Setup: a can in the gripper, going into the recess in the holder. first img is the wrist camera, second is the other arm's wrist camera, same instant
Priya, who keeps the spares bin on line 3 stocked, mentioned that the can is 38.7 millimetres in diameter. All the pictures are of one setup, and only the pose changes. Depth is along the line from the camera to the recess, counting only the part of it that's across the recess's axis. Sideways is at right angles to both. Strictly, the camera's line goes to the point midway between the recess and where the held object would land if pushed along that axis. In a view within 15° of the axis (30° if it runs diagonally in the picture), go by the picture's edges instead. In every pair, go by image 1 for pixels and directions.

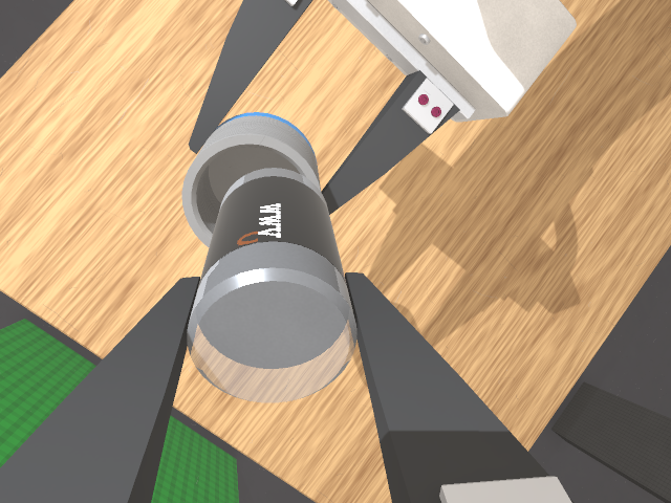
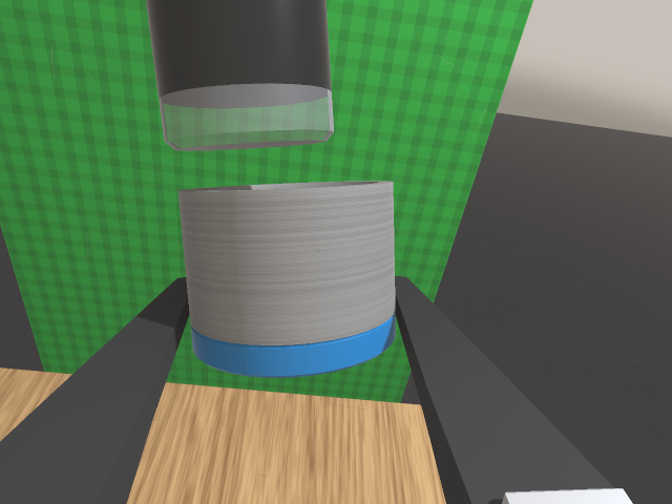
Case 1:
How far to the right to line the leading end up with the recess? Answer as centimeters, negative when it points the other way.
-0.86
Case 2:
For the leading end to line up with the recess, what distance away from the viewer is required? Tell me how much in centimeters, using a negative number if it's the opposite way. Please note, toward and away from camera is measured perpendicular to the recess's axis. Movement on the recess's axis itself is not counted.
-0.02
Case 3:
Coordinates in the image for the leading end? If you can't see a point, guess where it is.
(274, 217)
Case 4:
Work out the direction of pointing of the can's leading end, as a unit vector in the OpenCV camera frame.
[-0.11, -0.47, 0.88]

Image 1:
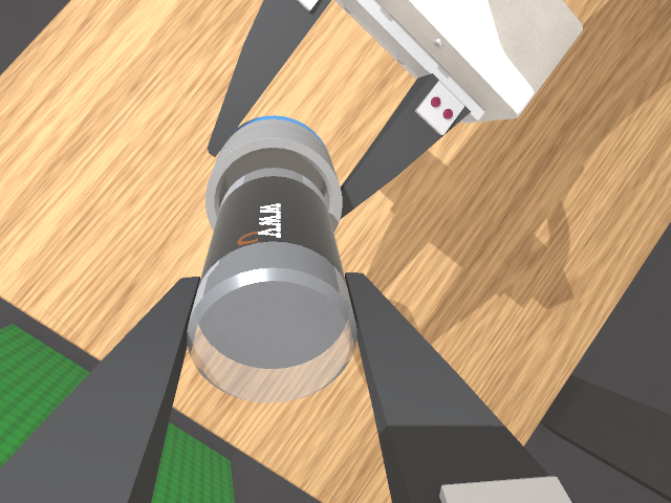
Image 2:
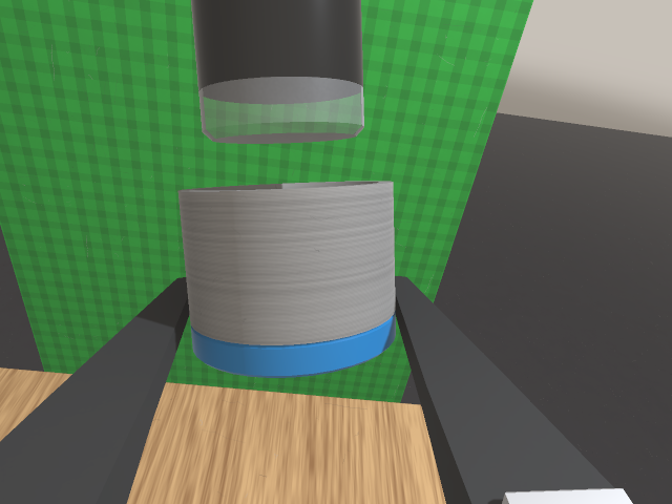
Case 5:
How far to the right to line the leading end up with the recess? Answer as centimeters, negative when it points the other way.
0.00
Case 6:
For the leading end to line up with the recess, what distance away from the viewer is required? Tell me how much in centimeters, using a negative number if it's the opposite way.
0.00
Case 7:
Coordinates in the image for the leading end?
(274, 217)
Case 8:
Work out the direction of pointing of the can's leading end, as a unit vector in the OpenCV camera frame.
[-0.11, -0.47, 0.88]

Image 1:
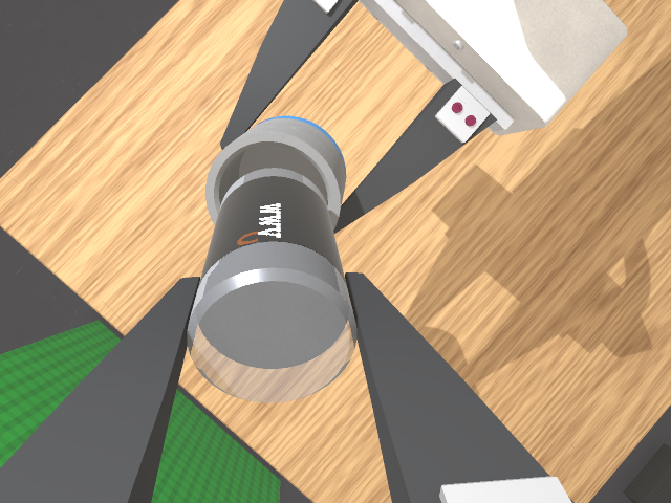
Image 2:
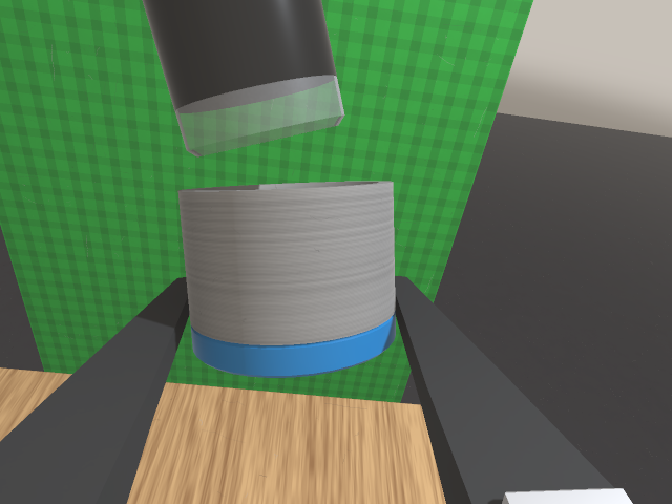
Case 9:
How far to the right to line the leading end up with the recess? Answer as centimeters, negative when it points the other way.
-0.39
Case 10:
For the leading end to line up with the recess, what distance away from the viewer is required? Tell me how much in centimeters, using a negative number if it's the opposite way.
-0.07
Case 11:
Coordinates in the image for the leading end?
(274, 217)
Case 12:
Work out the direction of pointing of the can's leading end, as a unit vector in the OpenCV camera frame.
[-0.11, -0.47, 0.88]

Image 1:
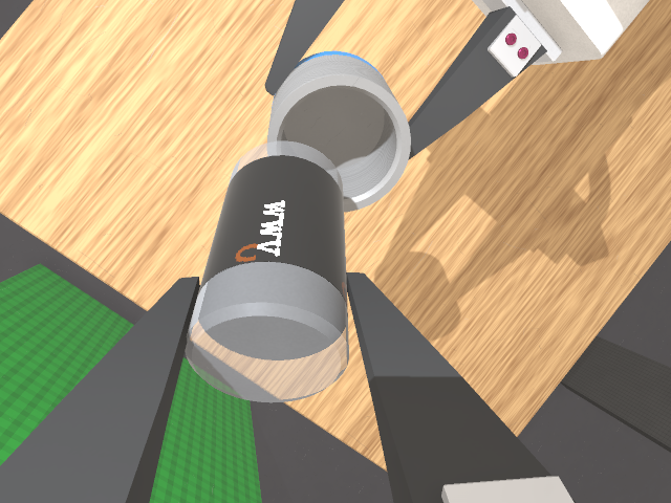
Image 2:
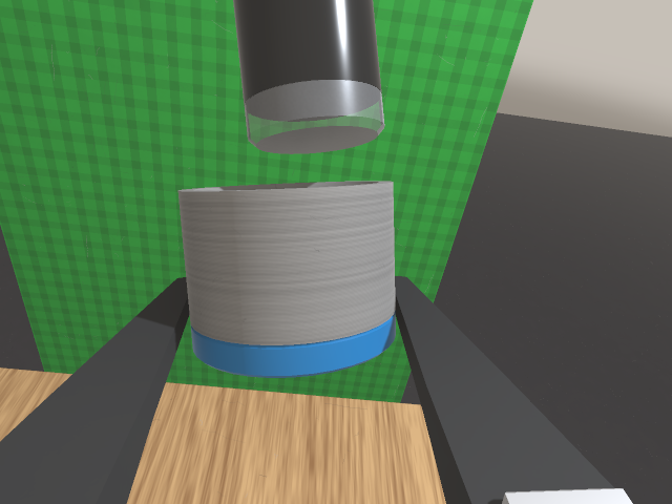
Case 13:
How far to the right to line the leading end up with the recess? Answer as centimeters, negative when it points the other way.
+1.93
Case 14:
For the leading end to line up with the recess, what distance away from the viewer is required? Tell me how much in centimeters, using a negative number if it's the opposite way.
-0.81
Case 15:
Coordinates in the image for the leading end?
(287, 187)
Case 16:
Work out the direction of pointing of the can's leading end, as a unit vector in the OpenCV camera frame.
[-0.01, -0.67, 0.74]
